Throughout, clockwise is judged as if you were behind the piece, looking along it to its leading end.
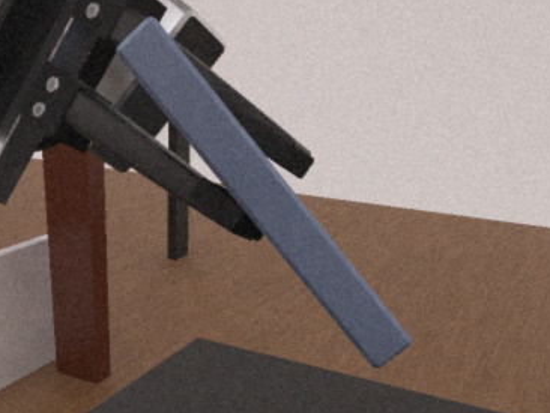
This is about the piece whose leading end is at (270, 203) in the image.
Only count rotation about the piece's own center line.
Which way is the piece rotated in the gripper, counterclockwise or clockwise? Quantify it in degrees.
Counterclockwise, 16°
